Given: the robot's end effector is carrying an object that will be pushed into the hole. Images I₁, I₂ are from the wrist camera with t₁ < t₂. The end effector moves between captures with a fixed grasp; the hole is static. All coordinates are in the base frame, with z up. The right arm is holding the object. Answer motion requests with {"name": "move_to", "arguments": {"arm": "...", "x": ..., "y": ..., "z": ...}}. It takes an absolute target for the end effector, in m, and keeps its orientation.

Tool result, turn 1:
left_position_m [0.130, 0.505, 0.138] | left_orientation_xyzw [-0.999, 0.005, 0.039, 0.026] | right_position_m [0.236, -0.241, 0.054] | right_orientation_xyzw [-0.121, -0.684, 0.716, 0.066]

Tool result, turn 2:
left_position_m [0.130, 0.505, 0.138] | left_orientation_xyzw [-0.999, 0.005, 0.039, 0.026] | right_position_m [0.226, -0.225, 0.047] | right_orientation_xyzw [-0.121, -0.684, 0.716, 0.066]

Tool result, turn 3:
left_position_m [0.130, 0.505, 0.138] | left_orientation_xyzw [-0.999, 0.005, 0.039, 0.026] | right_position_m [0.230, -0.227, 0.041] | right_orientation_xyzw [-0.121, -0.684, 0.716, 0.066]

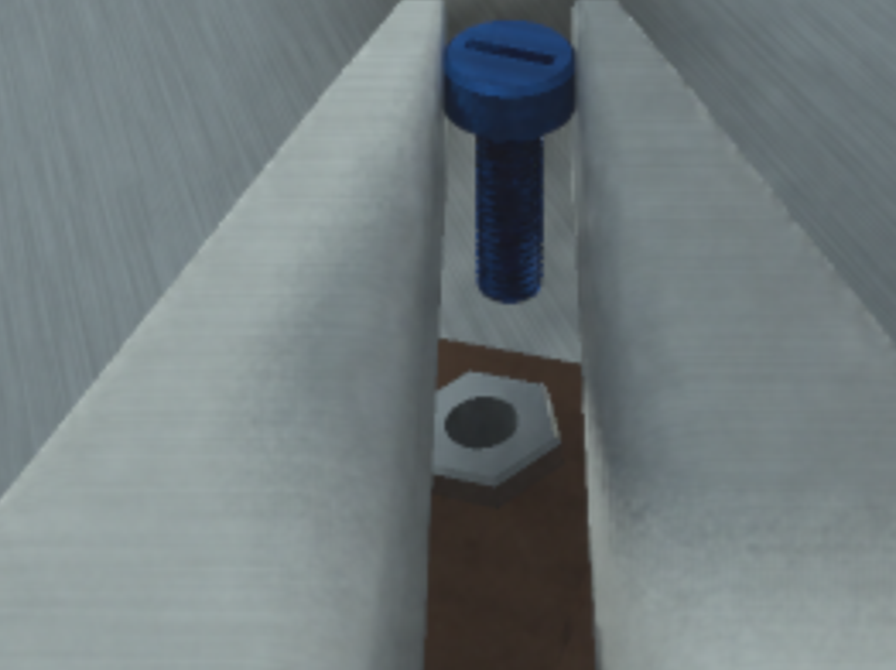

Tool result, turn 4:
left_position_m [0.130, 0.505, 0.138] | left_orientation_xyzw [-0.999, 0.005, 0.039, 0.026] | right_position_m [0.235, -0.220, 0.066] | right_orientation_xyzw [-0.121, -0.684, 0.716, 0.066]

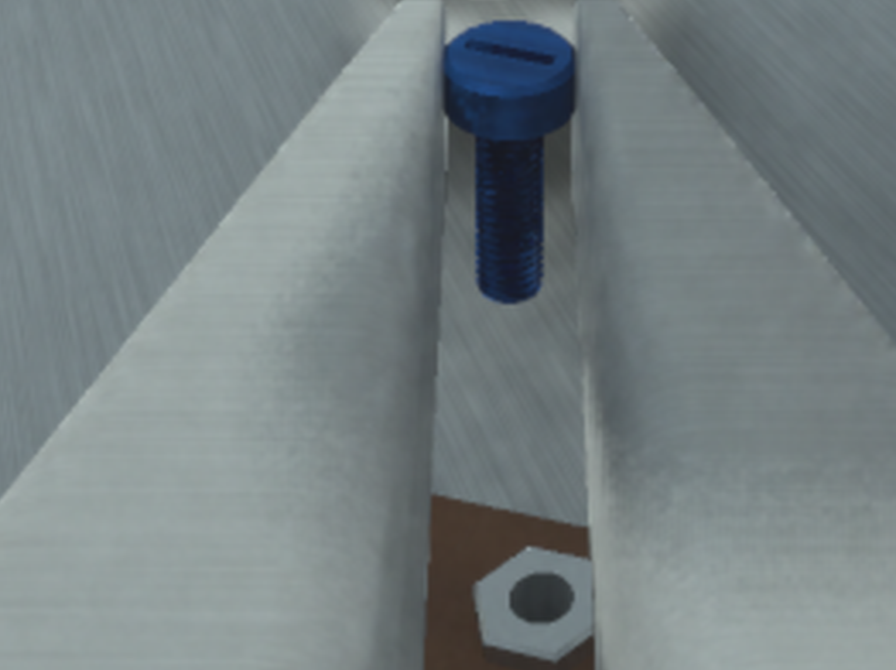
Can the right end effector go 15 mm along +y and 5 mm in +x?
{"name": "move_to", "arguments": {"arm": "right", "x": 0.240, "y": -0.205, "z": 0.066}}
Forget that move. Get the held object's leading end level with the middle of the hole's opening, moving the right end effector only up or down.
{"name": "move_to", "arguments": {"arm": "right", "x": 0.235, "y": -0.220, "z": 0.036}}
